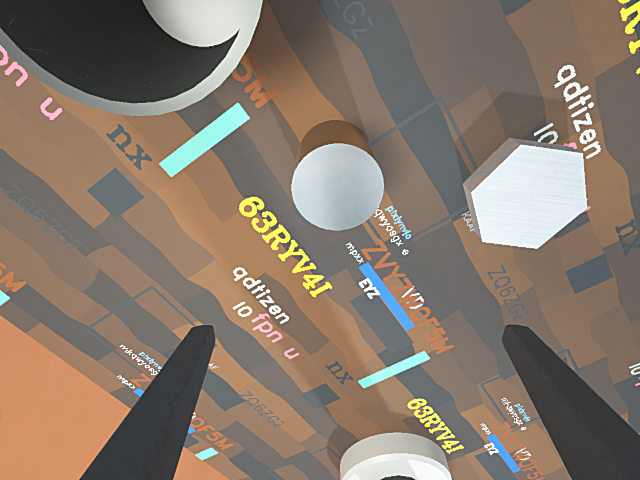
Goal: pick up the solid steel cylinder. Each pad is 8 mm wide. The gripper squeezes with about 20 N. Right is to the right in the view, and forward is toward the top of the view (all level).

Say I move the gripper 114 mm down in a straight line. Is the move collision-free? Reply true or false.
false
